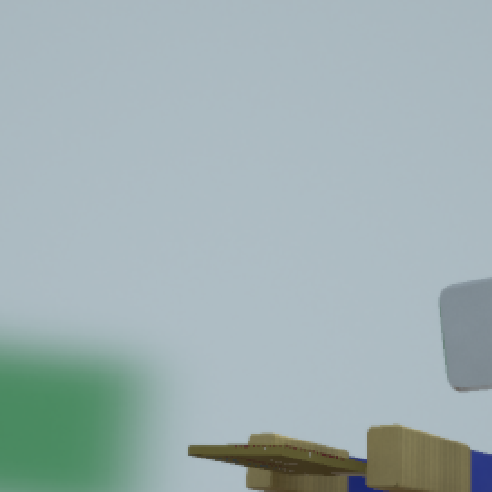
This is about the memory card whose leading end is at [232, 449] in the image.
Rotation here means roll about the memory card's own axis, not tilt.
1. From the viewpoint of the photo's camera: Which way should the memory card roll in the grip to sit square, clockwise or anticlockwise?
anticlockwise
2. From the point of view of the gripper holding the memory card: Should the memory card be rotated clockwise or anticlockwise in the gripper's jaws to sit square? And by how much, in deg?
clockwise, 2°
